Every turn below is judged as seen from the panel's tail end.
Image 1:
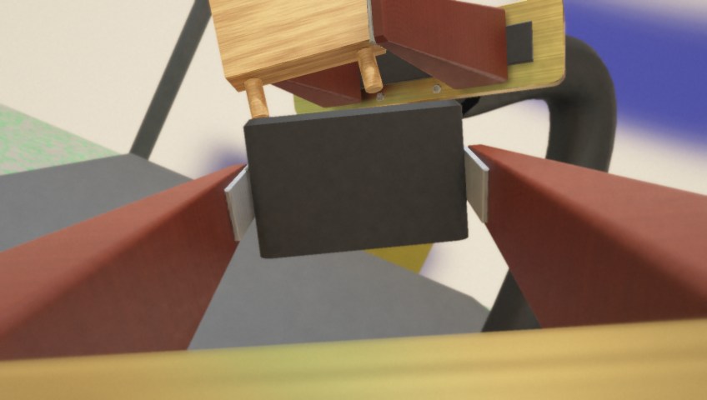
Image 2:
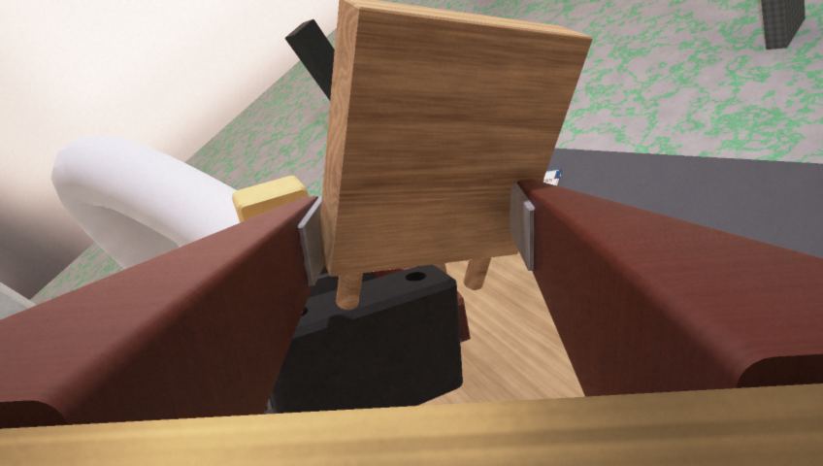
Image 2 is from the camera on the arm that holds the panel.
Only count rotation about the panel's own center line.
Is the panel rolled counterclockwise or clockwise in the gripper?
Counterclockwise
